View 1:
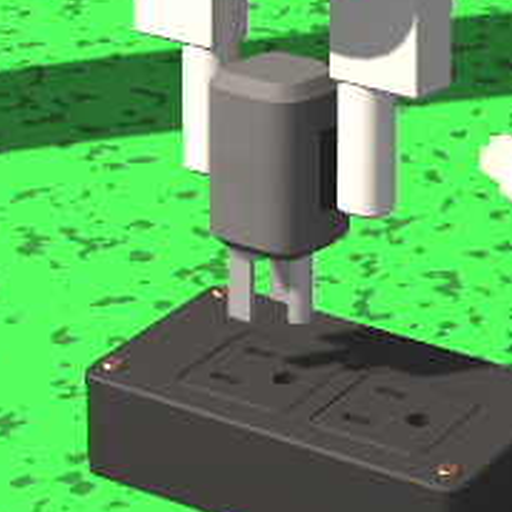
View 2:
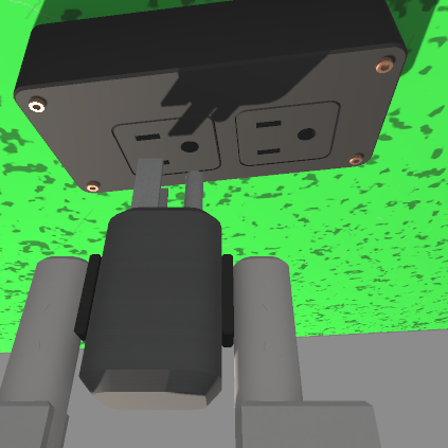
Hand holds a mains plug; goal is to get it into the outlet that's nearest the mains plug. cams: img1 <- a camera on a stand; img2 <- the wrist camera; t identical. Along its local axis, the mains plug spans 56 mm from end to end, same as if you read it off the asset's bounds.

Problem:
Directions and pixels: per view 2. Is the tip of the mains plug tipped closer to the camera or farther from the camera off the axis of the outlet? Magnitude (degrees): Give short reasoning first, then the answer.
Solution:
Tip at [173, 174]
50 mm back along its center line: [155, 370]
If it were straight, that would be at [172, 373]
The difference has a component of 3.0 px closer to the camera
At about 0.8 px/mm, that's 3.0 / 0.8 = 3.8 mm
Its rear end leans asin(3.8 / 50) = 4° that way, so its tip points farther from the camera
=> farther, 4°

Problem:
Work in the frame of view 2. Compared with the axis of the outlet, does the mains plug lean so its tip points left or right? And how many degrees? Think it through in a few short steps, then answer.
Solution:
Tip at [173, 174]
50 mm back along its center line: [155, 370]
If it were straight, that would be at [172, 373]
The difference has a component of 16.3 px left
At about 4.97 px/mm, that's 16.3 / 4.97 = 3.3 mm
Its rear end leans asin(3.3 / 50) = 4° that way, so its tip points right
=> right, 4°

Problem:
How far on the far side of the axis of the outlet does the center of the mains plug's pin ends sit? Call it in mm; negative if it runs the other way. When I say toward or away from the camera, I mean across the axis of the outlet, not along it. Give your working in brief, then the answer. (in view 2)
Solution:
View 2: tip at [173, 174], outlet at [170, 149]
View 1: tip at [279, 315], outlet at [262, 371]
Let g be the gap along the axis, d the offset away from view 2's camera, and s the offset to the right in view 2
s ≈ 1.0 mm
In view 2 it looks 6.9 mm out along the axis: 0.79 g + 0.61 d = 6.9
In view 1 it looks 11.5 mm out along the axis: 0.87 g - 0.32 d - 0.36 s = 11.5
Solving: g = 12.1 mm, d = -4.3 mm
=> -4.3
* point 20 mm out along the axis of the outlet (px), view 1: [261, 287]
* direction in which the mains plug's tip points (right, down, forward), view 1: [-0.04, 0.98, 0.19]
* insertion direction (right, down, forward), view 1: [-0.04, 0.96, 0.29]
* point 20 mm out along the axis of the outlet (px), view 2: [169, 207]
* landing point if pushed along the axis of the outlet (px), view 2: [173, 140]
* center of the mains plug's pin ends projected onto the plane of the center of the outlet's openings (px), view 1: [280, 365]
